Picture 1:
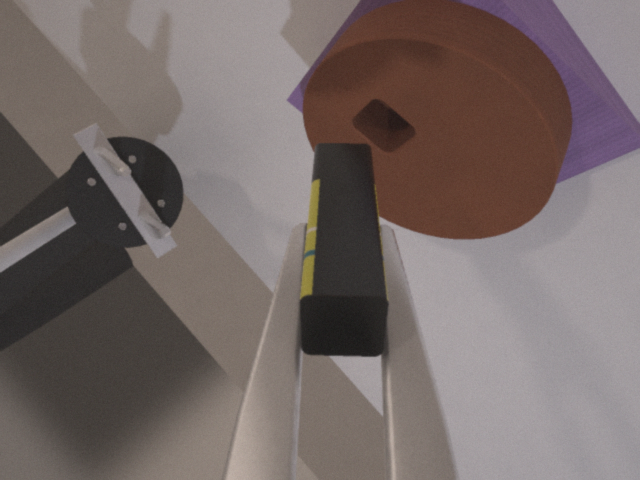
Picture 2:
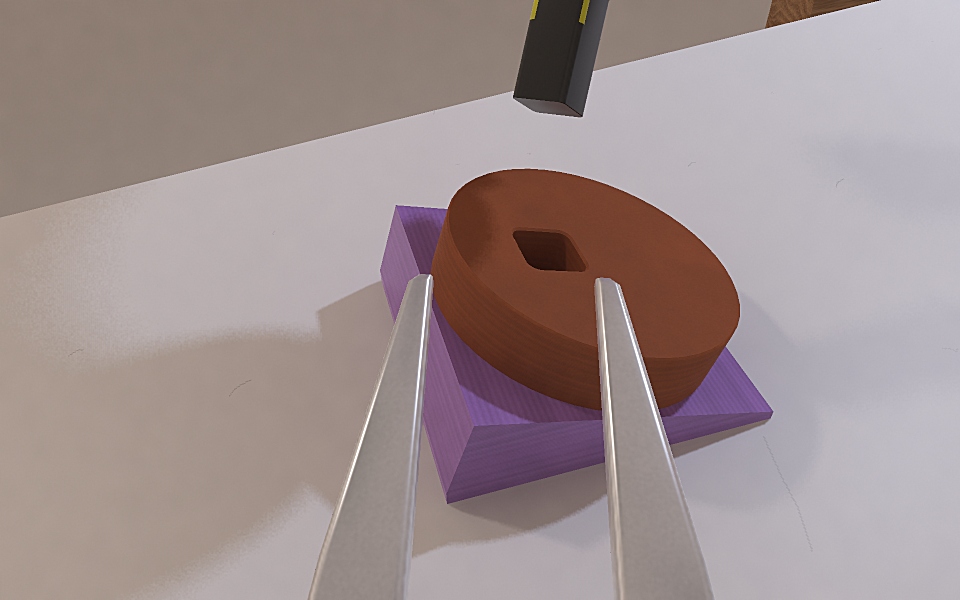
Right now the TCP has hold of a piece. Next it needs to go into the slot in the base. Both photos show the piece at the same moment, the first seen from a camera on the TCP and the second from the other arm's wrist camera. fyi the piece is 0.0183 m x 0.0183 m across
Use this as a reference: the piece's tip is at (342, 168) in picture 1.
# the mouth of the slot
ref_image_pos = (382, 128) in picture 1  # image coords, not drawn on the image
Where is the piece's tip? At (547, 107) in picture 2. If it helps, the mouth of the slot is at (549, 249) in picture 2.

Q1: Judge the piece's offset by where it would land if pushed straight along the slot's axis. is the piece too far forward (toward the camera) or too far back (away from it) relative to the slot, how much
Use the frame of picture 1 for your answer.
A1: too far forward, 20 mm
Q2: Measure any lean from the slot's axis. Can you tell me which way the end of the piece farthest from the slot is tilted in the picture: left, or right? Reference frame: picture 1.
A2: Right
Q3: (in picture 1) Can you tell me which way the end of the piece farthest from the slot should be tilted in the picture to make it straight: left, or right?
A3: Left
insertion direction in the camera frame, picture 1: [0.45, -0.76, 0.46]
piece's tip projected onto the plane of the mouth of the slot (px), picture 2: (509, 215)
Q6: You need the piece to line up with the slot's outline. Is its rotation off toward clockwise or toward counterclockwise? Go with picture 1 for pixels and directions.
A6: It's off toward counterclockwise.
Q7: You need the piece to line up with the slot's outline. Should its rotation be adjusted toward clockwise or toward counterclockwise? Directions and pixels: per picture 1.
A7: It should be adjusted toward clockwise.
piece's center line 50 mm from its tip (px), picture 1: (342, 262)
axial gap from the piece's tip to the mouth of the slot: 42 mm
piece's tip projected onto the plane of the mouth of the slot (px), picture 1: (391, 90)
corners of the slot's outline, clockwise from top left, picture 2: (510, 227), (566, 231), (590, 270), (531, 268)
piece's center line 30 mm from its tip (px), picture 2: (569, 13)
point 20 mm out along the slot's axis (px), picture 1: (361, 162)
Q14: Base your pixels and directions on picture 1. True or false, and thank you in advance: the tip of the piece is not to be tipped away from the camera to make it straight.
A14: True
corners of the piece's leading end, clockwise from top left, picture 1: (314, 142), (371, 143), (368, 192), (314, 191)
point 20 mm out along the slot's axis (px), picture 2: (570, 199)
